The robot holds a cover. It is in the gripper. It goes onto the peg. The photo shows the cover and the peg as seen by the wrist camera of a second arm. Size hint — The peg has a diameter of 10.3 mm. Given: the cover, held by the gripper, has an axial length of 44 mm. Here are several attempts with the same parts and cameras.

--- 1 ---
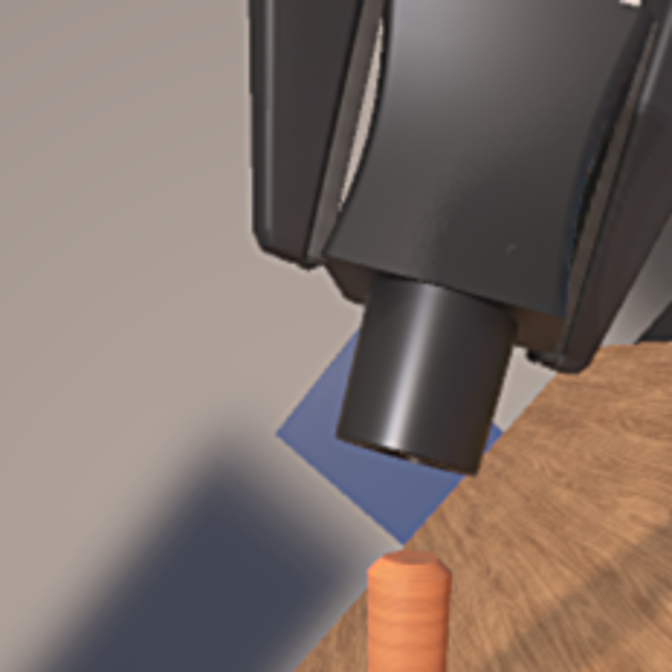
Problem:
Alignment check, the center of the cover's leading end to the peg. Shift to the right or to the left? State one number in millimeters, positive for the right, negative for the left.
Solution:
1

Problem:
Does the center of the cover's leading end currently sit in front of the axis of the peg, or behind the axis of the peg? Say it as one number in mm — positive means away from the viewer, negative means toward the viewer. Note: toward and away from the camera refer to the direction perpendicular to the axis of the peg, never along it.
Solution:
2

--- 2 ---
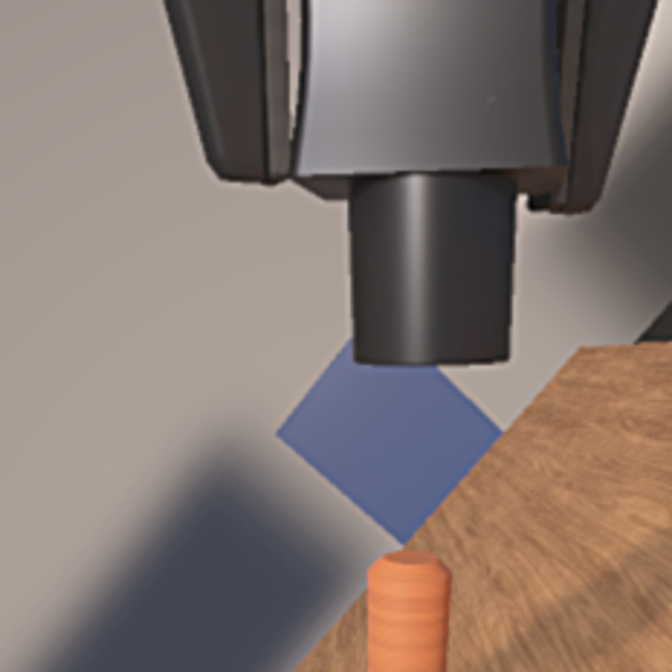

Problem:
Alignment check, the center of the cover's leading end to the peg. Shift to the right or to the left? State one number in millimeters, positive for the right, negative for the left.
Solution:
-2

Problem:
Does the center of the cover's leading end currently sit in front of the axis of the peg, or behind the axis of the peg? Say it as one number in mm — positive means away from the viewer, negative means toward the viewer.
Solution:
2

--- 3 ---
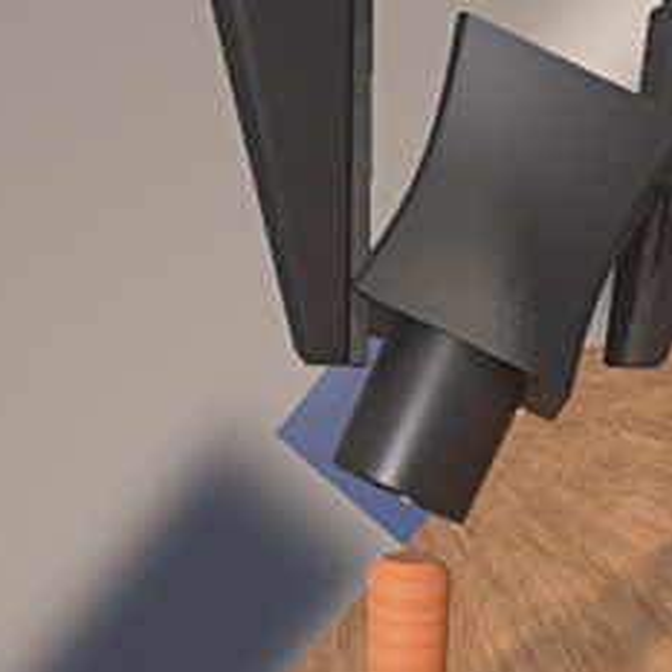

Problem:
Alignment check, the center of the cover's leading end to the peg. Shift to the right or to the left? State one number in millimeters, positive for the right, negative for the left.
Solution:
2

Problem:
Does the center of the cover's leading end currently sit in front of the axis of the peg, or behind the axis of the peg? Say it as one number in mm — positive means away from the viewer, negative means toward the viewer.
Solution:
2

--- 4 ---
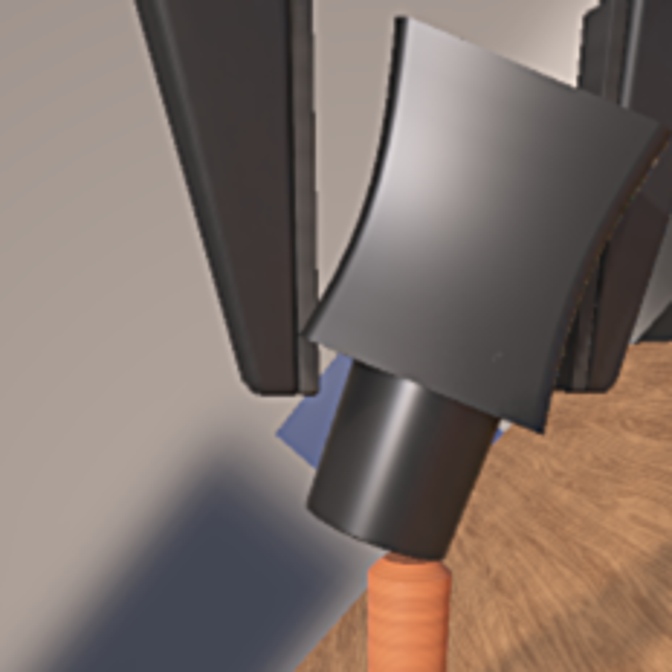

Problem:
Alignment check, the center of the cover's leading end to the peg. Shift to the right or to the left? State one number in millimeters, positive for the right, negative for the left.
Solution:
4

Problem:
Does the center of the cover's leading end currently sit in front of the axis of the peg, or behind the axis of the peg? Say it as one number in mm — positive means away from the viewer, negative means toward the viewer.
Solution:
-2

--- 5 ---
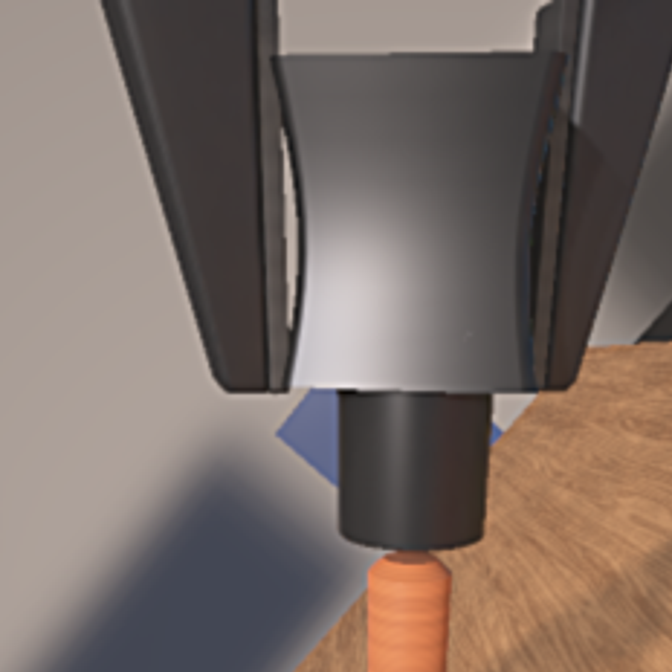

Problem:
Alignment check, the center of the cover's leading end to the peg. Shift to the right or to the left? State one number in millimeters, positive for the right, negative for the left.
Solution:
0

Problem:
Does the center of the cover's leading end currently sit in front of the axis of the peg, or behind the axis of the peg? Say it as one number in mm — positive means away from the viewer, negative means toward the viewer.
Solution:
0

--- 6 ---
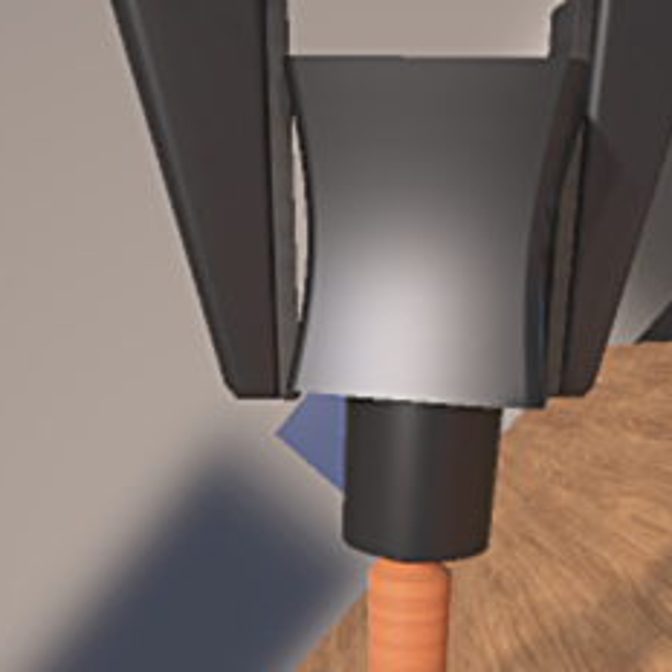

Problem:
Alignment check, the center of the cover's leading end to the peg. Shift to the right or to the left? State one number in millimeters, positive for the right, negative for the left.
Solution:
-1

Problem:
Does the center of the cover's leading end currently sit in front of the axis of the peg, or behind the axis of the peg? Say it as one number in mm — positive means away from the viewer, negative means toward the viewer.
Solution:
-1

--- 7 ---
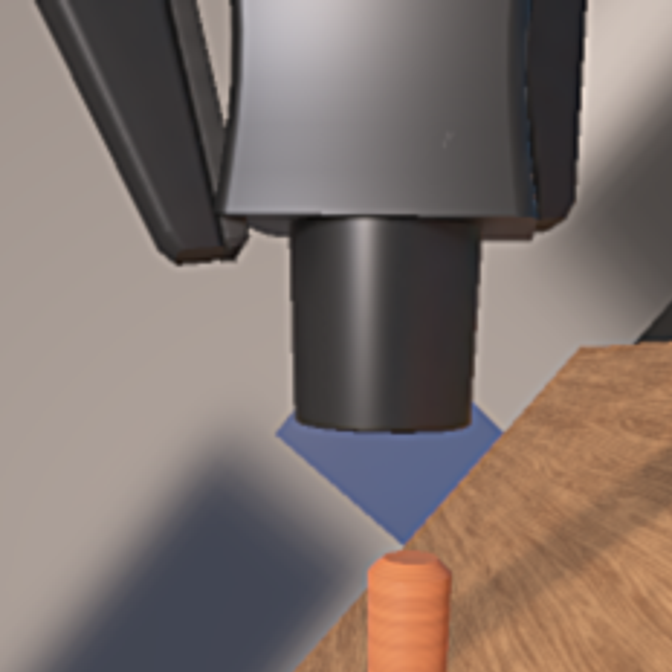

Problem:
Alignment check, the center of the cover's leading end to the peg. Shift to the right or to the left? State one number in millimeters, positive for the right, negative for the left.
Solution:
3

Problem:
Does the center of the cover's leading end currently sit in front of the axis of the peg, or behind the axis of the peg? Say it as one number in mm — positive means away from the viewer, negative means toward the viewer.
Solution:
-12

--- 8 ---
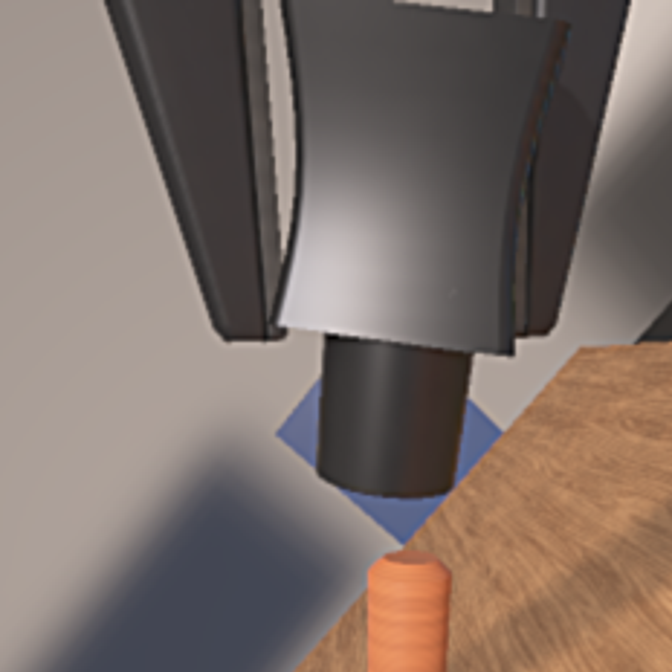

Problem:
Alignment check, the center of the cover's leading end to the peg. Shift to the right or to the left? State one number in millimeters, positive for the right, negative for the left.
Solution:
3

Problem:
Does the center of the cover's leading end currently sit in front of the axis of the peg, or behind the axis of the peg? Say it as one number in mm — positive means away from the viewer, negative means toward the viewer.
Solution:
7
